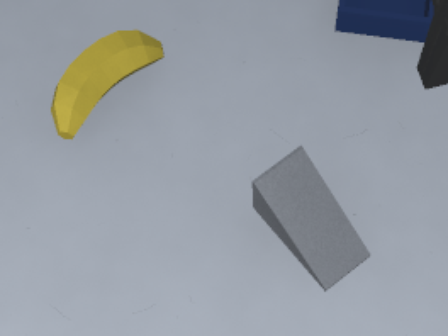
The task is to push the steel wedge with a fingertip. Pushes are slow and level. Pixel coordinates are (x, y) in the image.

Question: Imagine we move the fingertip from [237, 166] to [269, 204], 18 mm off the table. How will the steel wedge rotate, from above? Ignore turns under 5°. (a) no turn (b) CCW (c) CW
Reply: b
